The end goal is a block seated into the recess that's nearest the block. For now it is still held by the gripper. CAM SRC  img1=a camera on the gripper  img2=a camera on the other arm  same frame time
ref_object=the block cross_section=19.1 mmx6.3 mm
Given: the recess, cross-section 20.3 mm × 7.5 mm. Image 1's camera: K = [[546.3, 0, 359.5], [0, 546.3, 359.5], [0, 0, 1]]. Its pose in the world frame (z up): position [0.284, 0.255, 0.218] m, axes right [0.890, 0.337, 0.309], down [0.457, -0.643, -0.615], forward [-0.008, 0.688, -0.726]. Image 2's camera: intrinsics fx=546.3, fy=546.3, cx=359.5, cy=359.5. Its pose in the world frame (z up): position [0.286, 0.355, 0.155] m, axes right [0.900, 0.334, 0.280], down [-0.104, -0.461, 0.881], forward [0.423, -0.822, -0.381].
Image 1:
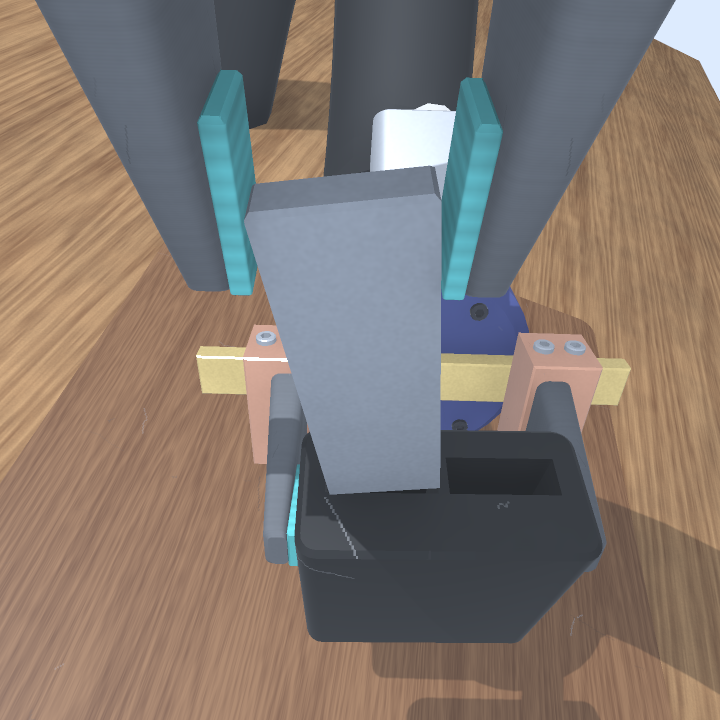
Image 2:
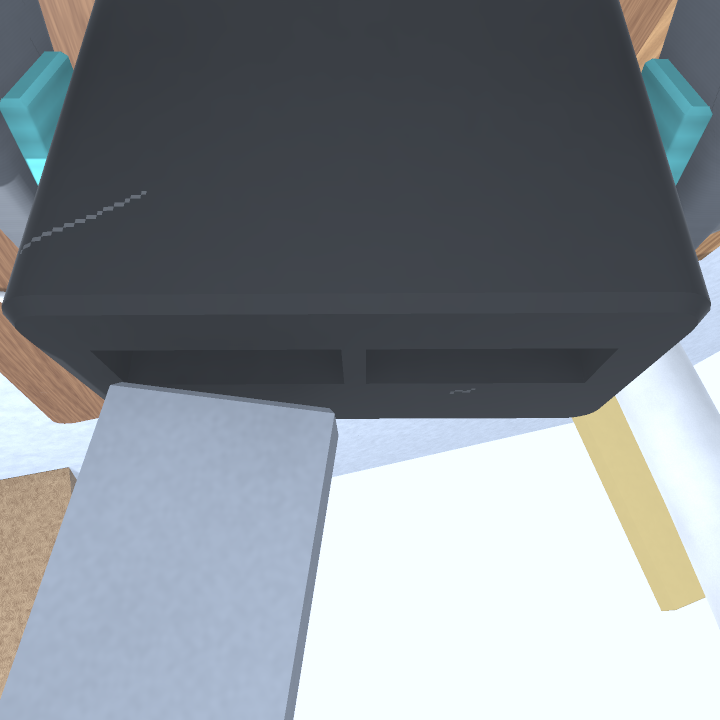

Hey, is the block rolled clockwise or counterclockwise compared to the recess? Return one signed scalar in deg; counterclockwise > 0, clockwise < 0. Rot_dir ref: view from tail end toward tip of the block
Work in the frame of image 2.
0.5
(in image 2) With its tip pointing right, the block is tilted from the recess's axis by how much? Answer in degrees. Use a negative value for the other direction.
7.7
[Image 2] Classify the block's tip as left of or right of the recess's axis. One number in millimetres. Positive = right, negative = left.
0.7
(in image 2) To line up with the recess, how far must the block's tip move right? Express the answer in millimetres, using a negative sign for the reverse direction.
-0.7
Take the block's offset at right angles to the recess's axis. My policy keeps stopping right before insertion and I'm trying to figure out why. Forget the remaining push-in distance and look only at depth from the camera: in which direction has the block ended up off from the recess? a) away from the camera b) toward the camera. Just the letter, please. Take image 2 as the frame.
a
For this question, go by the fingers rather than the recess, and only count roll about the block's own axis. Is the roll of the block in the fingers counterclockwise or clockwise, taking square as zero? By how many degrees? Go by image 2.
0.5 deg counterclockwise
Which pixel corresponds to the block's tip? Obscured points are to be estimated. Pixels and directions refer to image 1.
(384, 476)
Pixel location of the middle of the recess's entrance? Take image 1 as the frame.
(381, 474)
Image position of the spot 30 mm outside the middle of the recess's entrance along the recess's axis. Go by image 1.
(394, 368)
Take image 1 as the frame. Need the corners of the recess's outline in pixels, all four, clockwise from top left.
(326, 455), (434, 457), (438, 493), (325, 492)
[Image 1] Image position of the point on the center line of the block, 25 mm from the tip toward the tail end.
(371, 389)
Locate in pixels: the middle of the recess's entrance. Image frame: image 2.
(226, 368)
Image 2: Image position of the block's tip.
(231, 405)
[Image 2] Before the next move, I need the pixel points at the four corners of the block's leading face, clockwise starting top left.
(121, 382), (329, 408), (332, 426), (144, 402)
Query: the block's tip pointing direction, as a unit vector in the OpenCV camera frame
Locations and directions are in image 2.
[0.14, -0.90, 0.41]
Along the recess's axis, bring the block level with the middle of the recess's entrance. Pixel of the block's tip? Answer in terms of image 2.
(233, 377)
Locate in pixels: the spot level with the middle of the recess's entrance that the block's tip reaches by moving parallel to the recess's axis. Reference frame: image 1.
(383, 484)
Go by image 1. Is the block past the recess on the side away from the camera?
No
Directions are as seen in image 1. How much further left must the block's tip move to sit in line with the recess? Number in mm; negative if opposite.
0.5
